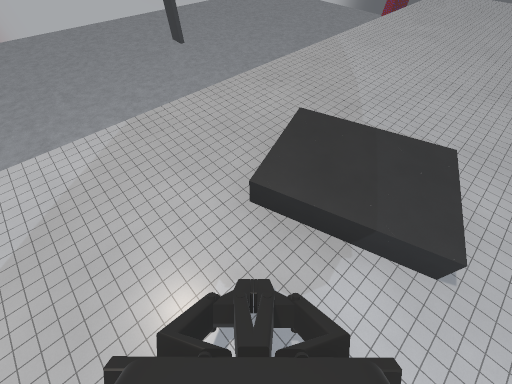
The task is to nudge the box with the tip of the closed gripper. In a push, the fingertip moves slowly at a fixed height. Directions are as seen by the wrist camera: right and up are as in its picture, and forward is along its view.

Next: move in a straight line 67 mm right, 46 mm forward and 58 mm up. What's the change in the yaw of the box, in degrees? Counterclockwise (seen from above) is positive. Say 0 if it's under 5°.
0

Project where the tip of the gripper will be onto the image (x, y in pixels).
(334, 195)
